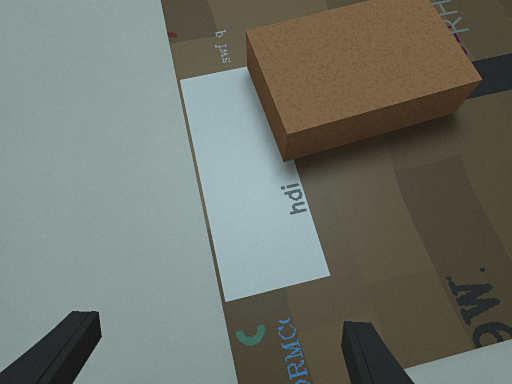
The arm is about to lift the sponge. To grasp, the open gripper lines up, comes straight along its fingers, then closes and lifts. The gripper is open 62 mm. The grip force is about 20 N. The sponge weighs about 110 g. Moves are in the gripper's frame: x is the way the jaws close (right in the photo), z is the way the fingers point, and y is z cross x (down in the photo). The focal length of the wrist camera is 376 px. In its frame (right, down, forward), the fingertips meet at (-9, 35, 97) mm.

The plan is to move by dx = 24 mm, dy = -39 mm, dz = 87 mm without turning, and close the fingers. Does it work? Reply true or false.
false
